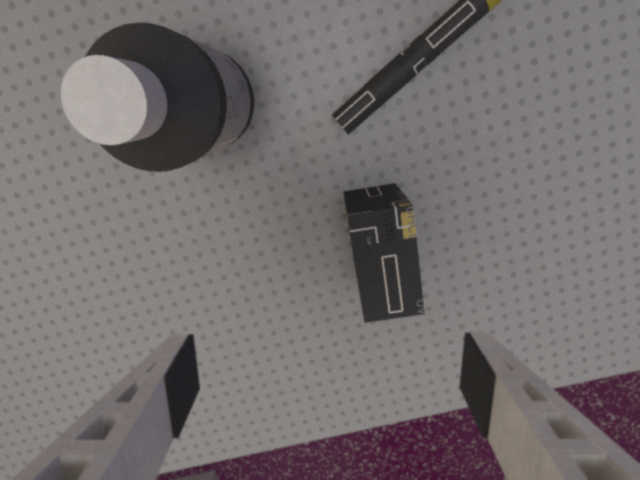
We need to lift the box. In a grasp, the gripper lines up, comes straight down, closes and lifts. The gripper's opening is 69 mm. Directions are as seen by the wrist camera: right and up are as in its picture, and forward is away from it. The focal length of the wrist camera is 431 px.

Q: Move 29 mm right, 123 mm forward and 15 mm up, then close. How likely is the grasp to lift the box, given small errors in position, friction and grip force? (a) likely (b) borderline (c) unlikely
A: a
